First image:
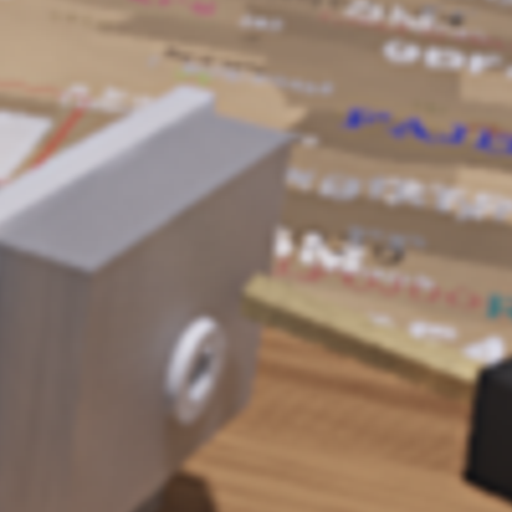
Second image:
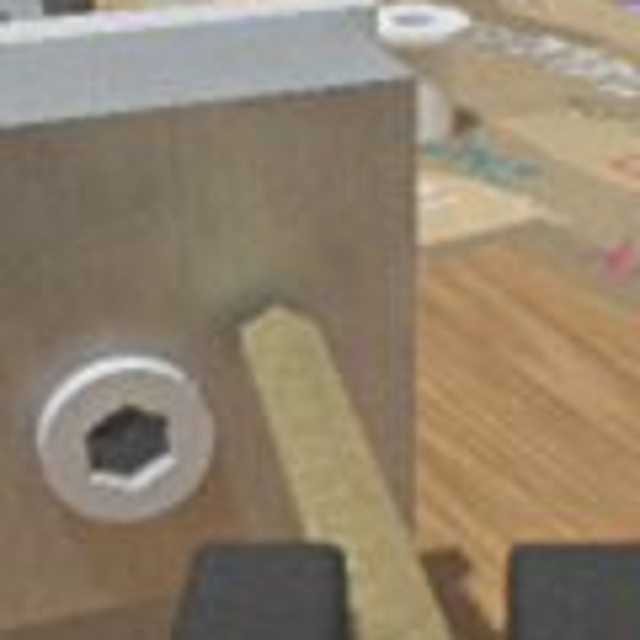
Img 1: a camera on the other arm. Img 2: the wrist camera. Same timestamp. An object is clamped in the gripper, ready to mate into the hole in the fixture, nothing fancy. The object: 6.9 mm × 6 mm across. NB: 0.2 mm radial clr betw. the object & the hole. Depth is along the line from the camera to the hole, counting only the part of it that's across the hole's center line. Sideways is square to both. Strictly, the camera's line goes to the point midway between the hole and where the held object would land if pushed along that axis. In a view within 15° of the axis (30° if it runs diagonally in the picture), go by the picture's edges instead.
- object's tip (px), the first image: (251, 296)
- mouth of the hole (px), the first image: (201, 373)
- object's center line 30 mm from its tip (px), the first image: (446, 371)
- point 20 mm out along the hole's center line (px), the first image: (339, 419)
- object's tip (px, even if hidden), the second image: (277, 343)
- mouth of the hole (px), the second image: (129, 446)
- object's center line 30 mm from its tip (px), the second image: (355, 550)
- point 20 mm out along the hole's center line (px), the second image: (196, 582)
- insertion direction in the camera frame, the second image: [-0.38, -0.54, 0.75]
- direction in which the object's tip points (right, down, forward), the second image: [-0.24, -0.56, 0.79]
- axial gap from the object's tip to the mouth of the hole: 1 mm
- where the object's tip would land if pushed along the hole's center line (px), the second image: (275, 340)
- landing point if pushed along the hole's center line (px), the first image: (247, 295)
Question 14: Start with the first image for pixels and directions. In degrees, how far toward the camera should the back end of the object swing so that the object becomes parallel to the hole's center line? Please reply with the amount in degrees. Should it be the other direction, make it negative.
-7.2
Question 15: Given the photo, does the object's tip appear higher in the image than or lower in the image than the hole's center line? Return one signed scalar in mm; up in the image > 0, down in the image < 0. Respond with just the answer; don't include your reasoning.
+12
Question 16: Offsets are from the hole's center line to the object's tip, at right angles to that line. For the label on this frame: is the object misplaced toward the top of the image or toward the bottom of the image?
Top
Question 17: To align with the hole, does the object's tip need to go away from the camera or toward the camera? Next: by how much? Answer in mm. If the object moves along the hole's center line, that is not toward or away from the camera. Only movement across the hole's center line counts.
toward, 8 mm
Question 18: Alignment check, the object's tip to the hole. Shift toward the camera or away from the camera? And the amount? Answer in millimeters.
toward, 8 mm
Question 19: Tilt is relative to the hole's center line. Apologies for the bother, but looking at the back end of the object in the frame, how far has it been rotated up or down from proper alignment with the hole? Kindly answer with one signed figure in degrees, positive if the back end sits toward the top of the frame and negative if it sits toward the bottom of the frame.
-3.7°
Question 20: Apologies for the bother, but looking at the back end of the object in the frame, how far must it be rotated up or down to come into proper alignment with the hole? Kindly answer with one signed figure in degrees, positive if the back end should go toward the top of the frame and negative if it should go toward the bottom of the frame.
+3.7°
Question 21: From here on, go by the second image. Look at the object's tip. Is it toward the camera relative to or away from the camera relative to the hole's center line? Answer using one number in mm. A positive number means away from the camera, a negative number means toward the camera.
-2
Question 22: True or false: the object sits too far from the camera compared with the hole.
False
